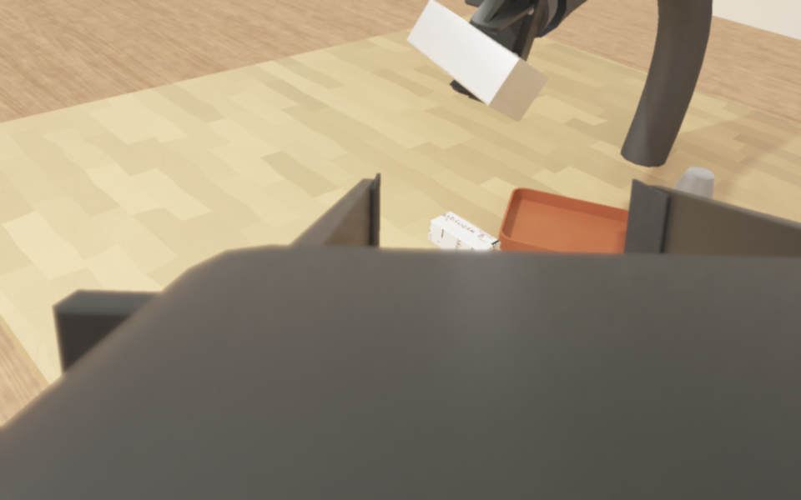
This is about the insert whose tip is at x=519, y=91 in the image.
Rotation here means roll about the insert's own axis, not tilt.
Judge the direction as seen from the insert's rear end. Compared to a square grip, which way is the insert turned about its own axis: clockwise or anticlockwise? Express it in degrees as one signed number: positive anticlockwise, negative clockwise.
+22.1
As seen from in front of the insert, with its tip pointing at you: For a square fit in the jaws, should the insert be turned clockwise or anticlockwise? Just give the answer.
anticlockwise
